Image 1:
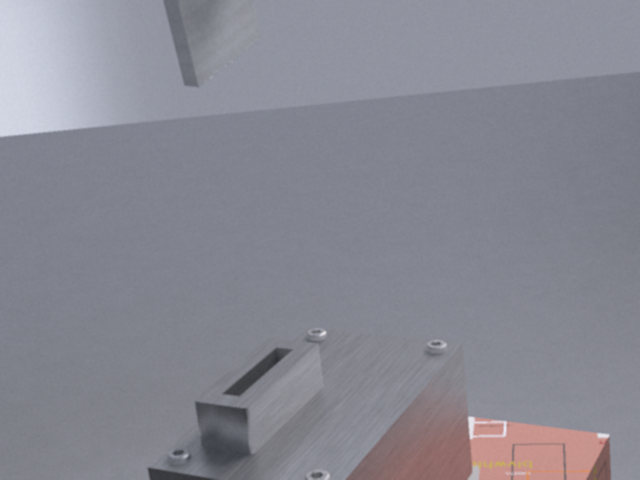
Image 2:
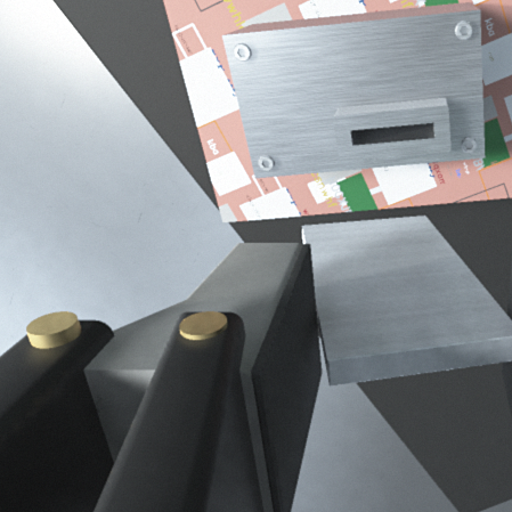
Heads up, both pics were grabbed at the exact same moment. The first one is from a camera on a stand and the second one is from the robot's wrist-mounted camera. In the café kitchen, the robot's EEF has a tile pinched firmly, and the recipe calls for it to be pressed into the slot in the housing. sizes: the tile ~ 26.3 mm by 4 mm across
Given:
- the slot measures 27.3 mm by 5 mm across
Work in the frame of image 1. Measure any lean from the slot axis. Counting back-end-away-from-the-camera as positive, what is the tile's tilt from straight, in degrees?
-12.9 degrees

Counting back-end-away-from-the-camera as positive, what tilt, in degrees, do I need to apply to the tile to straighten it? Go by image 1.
12.9 degrees

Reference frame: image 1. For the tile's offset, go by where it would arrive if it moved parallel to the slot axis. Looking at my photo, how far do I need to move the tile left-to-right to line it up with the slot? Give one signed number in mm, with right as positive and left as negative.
-1.9 mm

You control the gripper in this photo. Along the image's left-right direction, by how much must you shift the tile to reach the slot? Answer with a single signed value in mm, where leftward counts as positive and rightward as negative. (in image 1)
+1.9 mm

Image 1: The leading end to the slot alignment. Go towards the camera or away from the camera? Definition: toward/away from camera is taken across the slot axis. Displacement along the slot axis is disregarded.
towards

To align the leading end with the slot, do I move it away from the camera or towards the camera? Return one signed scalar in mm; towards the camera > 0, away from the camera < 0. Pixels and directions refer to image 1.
3.2

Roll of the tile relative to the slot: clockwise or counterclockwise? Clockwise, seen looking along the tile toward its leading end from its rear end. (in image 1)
clockwise

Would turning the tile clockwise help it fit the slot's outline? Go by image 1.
No.

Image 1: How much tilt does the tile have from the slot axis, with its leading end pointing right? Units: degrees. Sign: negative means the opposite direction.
4.8

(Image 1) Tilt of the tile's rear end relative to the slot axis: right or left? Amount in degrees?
left, 4.8°

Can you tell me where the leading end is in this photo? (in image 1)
[224, 61]

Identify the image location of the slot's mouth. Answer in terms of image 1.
[258, 370]

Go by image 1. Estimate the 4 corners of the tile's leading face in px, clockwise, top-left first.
[184, 86], [248, 37], [261, 38], [198, 87]

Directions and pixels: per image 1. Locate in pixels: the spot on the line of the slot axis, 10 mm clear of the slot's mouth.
[253, 334]

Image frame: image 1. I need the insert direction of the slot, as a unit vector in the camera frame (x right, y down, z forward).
[0.11, 0.94, 0.32]

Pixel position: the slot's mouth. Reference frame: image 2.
[392, 134]

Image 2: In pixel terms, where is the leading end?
[365, 229]

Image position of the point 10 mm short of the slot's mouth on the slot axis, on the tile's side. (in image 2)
[391, 142]

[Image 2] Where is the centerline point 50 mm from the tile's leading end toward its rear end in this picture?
[422, 347]

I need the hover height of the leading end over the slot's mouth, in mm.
76.7 mm

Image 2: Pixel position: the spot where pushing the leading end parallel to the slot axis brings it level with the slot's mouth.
[381, 135]

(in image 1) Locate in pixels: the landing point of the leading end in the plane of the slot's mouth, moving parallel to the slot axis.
[265, 364]

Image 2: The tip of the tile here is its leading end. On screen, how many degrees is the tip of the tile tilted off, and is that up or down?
4.1°, down
